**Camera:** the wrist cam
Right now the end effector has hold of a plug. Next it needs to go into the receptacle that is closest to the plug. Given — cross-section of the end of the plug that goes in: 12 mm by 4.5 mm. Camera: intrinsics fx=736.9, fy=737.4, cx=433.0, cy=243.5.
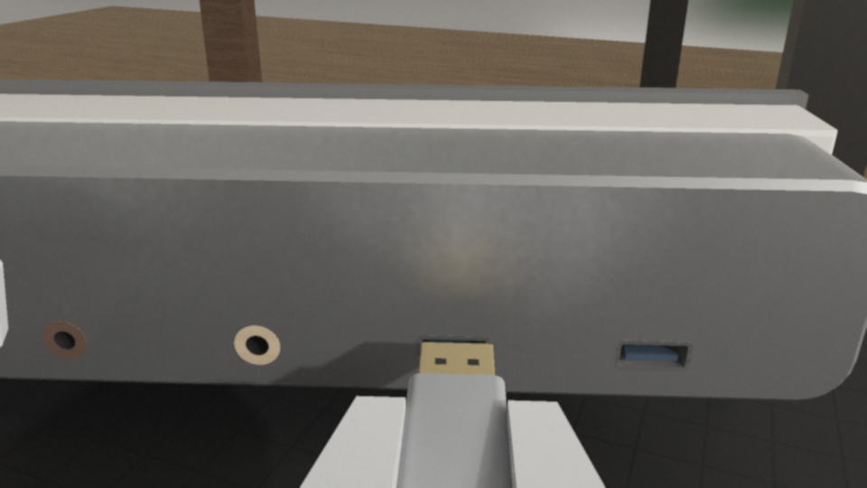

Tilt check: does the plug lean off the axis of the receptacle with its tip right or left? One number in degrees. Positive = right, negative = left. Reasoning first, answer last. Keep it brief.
Tip at [457, 353]
20 mm back along its center line: [455, 430]
If it were straight, that would be at [455, 430]
The difference has a component of 0.2 px right
At about 6.87 px/mm, that's 0.2 / 6.87 = 0.0 mm
Its rear end leans asin(0.0 / 20) = 0° that way
Answer: 0

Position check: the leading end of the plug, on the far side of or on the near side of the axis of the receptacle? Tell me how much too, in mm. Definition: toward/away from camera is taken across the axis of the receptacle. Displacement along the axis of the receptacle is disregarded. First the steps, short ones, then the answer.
Tip at [457, 353], receptacle at [453, 350]
Gap along the axis ≈ 11.8 mm
Pushed straight in, it lands at [457, 317]
Its miss has a component of 32.7 px to the near side
Scale that way ≈ 4.57 px/mm
Offset = 32.7 / 4.57 = 7.2 mm
Answer: 7.2 mm to the near side

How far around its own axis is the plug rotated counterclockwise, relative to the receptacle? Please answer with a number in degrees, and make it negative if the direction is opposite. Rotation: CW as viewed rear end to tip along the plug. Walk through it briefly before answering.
Across its tip, its midline runs from [421, 352] to [492, 354]
Matched to the receptacle, that would run from [421, 352] to [492, 354]
So it's rolled about 0°
Answer: 0

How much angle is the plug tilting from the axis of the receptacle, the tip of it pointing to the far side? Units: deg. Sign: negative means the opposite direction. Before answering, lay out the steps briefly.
If it were straight, the plug would be seen about 34° from end-on
It's seen about 34° from end-on
Its rear end leans 34 - 34 = 0°
Answer: 0

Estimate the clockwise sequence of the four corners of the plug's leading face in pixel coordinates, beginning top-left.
[421, 341], [492, 343], [491, 365], [421, 363]

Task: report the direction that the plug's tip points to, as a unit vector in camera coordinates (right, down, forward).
[0.04, -0.43, 0.90]

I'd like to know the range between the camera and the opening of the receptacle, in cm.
14.1 cm
